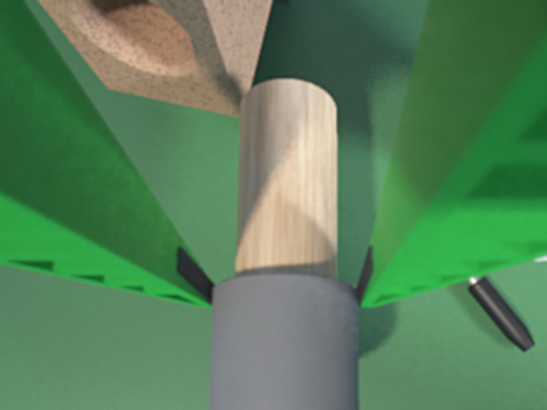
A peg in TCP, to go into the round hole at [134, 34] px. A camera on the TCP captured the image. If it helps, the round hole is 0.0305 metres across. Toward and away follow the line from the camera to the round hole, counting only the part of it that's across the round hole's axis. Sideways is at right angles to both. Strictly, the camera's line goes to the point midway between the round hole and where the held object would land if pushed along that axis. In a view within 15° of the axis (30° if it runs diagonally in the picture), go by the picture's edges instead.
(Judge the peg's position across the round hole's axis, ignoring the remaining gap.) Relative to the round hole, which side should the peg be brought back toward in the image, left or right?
Left
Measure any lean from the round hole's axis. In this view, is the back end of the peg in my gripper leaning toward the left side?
No
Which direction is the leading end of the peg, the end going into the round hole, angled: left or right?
left
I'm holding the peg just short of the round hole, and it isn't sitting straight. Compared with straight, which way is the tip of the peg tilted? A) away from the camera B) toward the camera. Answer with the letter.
A
